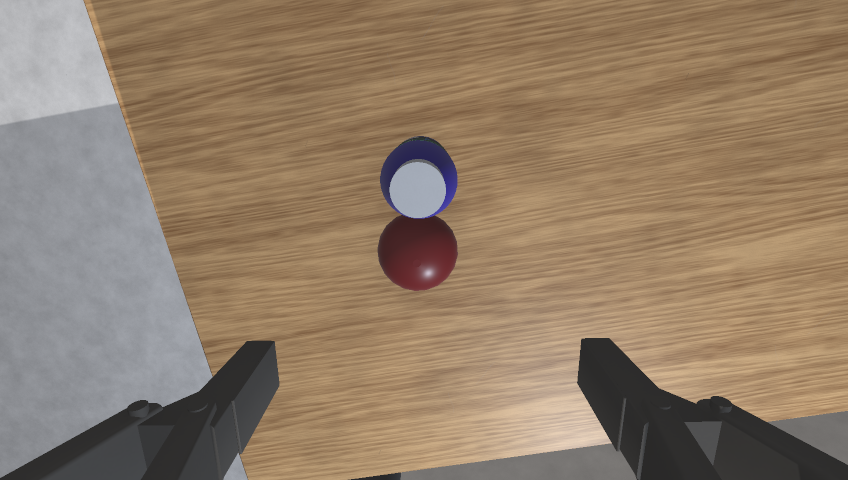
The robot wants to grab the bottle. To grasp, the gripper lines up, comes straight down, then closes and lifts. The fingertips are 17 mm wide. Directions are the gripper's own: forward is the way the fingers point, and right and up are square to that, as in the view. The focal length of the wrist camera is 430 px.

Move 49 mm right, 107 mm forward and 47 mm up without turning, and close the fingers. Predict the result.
A finger hits the bottle on the way in.
